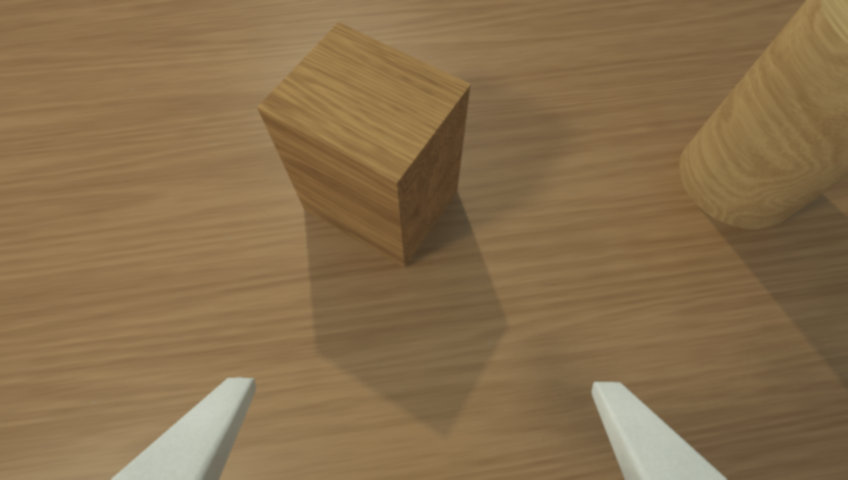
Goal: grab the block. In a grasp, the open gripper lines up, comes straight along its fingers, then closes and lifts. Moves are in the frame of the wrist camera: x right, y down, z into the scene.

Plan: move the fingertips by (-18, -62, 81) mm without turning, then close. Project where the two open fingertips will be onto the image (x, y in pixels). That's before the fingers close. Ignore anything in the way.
(278, 180) and (484, 182)

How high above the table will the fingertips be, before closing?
77 mm

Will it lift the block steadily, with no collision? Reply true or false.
false

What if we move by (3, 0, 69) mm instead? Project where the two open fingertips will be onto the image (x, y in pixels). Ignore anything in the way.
(322, 333) and (540, 335)

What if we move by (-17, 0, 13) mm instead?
(211, 370) and (517, 374)

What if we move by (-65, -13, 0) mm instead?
(2, 331) and (338, 335)

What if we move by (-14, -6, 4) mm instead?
(209, 356) and (535, 360)
